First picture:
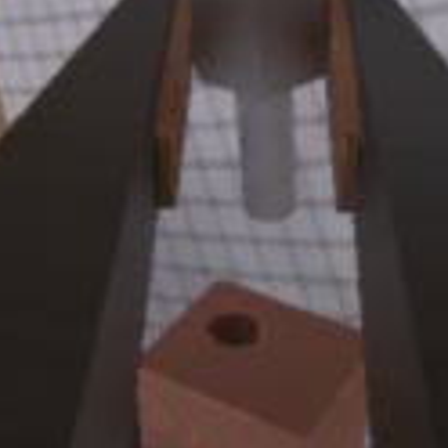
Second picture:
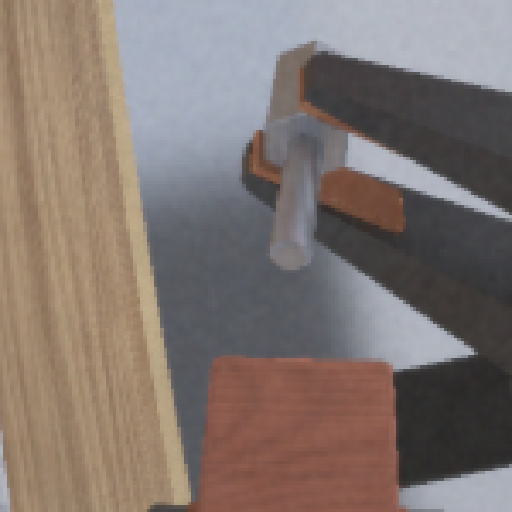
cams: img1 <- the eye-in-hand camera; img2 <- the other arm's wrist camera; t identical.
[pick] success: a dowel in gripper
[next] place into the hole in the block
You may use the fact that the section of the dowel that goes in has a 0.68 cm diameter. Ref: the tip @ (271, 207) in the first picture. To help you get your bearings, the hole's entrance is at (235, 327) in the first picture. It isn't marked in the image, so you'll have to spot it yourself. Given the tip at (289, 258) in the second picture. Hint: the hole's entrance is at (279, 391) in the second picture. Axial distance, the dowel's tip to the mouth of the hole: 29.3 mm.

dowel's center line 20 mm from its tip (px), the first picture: (264, 97)
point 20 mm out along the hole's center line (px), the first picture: (237, 238)
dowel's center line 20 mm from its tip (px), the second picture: (302, 171)
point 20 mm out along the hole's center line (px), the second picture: (283, 280)
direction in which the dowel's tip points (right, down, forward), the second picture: [-0.11, 0.59, -0.80]
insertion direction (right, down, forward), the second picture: [-0.03, 0.57, -0.82]
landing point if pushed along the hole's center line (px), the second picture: (284, 412)
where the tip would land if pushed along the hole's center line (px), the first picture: (265, 343)
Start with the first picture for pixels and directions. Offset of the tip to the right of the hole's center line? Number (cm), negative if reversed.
+0.4
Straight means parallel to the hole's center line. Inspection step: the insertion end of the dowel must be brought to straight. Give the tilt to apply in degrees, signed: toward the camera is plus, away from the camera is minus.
3°
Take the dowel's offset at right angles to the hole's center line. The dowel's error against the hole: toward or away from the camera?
Toward
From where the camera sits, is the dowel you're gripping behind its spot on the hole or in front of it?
In front
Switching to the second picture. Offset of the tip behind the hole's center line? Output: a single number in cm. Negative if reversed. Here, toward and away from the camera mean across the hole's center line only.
+0.5
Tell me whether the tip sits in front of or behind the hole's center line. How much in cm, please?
0.5 cm behind
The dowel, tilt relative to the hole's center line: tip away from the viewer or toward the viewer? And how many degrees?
2° away
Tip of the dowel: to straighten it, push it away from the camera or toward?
Toward
